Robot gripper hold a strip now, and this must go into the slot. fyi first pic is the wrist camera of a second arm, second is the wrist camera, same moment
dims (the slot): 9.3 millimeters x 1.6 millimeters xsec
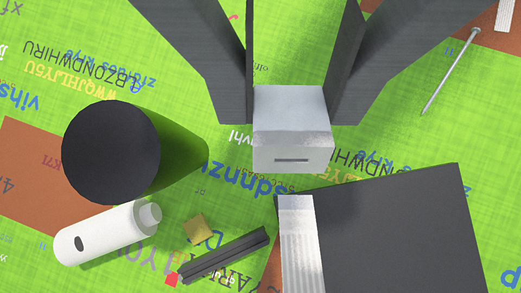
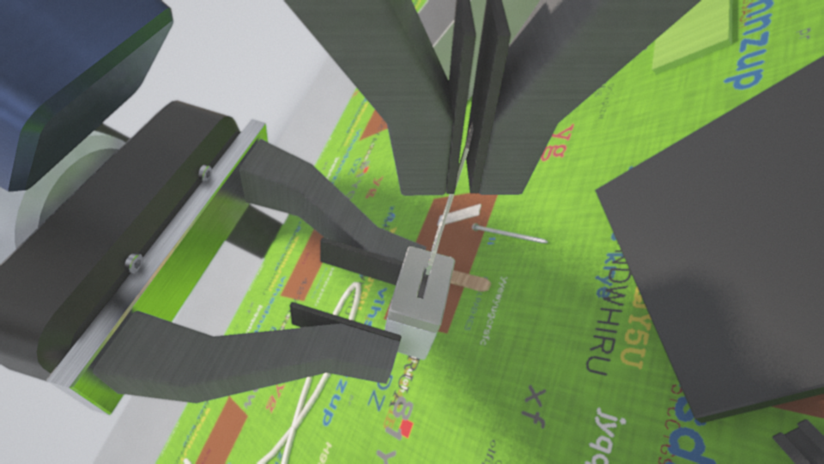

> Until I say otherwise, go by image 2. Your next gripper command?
It's lined up and straight, so slide it straight in.

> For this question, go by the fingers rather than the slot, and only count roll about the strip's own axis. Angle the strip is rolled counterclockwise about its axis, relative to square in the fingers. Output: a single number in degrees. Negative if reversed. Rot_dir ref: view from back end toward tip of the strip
-14

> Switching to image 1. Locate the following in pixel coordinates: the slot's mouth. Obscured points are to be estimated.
(291,160)

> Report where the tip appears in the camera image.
(294,195)

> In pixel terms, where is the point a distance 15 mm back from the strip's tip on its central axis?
(300,257)

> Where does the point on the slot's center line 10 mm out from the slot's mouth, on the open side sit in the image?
(294,193)

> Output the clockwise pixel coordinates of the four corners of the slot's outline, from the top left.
(274,159), (308,159), (307,162), (274,162)

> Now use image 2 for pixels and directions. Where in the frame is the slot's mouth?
(423,282)

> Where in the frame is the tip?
(431,260)

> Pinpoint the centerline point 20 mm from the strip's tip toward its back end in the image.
(447,207)

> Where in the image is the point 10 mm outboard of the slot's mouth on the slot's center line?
(430,261)

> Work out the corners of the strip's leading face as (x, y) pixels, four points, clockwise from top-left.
(432,246), (436,247), (429,275), (425,274)

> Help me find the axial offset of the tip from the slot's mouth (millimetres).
10.6

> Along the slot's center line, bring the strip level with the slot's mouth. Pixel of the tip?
(423,282)

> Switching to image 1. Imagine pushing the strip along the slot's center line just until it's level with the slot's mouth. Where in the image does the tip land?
(291,160)
